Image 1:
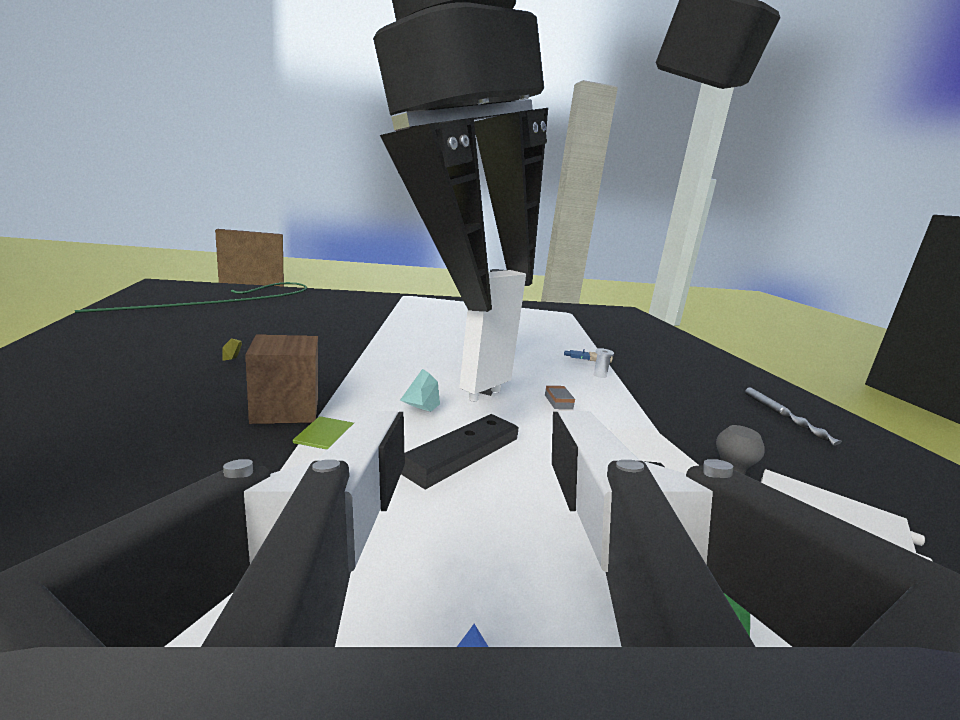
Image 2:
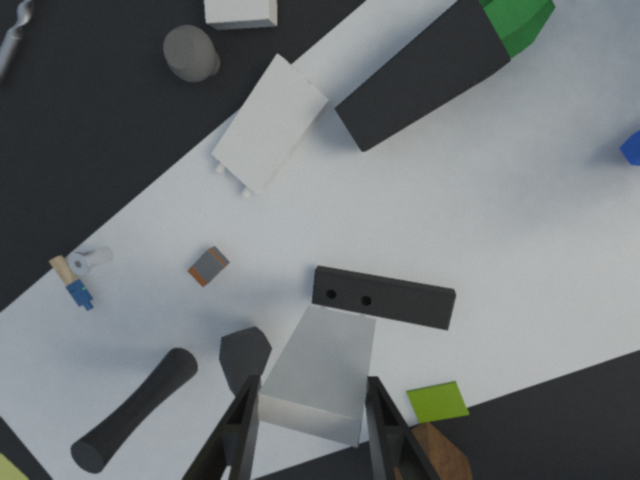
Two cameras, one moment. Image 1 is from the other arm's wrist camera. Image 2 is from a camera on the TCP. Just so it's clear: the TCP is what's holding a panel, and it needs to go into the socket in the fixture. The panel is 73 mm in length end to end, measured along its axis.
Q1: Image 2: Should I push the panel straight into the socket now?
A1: Yes. It's lined up and straight, so guide it straight in.
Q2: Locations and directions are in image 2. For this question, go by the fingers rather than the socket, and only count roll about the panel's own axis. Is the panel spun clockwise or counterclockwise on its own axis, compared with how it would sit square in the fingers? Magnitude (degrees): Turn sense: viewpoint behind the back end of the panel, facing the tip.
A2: clockwise, 5°
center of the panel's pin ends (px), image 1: x=484, y=395
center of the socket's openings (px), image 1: x=480, y=427
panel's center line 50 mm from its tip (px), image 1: x=494, y=313
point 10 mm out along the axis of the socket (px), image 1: x=482, y=412
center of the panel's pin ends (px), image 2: x=342, y=314
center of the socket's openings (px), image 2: x=348, y=297
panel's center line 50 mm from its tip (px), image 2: x=322, y=375
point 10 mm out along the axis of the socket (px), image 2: x=345, y=305
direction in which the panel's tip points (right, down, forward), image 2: [0.23, -0.27, 0.94]
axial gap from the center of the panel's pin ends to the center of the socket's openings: 21 mm
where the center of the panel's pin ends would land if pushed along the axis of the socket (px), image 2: x=348, y=297
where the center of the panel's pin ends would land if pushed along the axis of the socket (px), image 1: x=480, y=427
